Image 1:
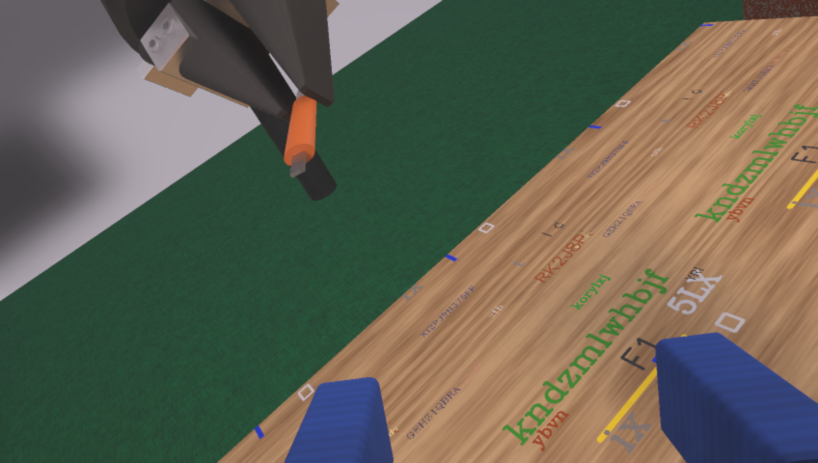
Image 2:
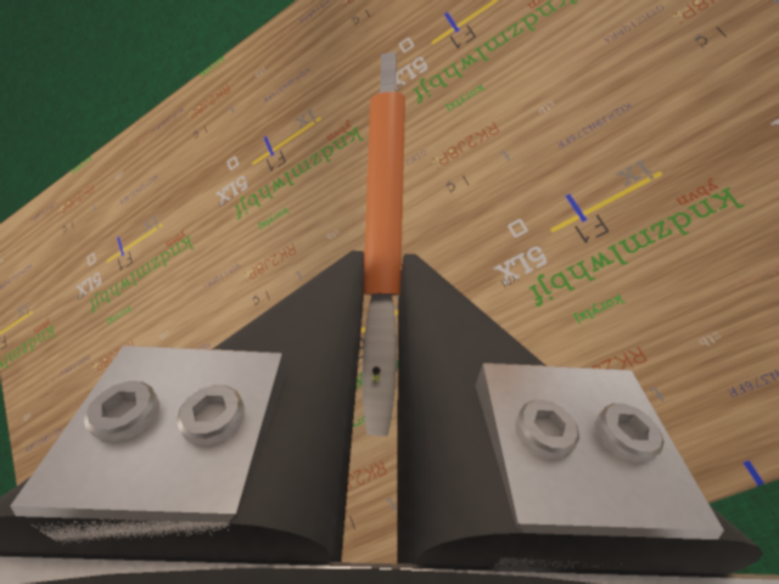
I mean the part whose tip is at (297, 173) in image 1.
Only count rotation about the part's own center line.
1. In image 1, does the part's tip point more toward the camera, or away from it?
toward
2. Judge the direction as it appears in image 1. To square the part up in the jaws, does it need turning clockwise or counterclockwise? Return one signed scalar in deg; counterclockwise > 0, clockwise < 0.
19
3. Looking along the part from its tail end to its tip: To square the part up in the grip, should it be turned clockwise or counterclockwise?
clockwise
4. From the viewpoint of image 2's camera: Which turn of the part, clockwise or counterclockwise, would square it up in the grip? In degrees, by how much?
clockwise, 19°
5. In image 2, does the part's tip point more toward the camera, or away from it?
away
